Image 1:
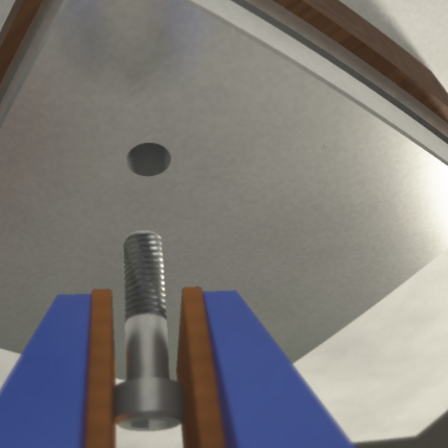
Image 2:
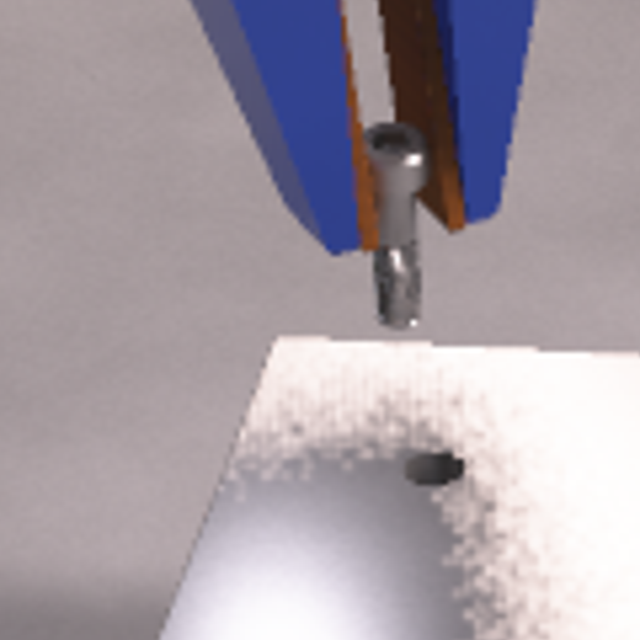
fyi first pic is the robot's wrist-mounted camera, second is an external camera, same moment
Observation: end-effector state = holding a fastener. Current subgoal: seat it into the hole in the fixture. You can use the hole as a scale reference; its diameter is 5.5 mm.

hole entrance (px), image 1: [148, 159]
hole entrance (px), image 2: [434, 469]
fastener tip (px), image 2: [399, 315]
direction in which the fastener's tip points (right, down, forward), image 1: [-0.02, -0.81, 0.59]
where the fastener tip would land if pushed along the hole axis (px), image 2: [412, 461]
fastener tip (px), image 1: [142, 240]

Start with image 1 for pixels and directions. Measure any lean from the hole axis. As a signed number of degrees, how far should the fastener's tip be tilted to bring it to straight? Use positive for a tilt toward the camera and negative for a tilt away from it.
-9°

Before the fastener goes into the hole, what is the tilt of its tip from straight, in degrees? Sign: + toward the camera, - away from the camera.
+9°
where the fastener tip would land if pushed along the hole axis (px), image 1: [137, 147]
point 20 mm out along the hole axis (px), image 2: [416, 271]

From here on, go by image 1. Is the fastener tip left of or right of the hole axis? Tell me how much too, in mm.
left, 1 mm
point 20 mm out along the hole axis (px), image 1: [158, 293]
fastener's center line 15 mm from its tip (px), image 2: [392, 178]
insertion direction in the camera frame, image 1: [-0.03, -0.71, 0.70]

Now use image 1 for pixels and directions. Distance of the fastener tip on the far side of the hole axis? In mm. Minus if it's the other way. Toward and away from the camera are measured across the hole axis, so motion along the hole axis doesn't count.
-2

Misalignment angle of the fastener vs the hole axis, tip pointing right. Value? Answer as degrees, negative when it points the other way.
1

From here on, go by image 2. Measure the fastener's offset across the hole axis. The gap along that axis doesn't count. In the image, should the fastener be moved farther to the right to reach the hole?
Yes
